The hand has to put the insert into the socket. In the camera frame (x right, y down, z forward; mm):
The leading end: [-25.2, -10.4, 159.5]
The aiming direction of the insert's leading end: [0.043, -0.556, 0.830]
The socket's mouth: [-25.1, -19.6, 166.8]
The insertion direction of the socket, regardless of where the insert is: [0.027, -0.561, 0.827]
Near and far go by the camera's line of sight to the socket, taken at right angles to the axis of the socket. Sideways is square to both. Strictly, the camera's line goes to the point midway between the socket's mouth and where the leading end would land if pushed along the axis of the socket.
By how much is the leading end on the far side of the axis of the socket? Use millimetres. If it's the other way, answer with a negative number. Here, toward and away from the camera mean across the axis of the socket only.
3

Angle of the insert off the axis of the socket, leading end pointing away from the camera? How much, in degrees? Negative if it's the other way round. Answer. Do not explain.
0

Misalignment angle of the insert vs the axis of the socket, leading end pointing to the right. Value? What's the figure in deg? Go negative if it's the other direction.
1

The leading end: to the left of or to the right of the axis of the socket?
Right
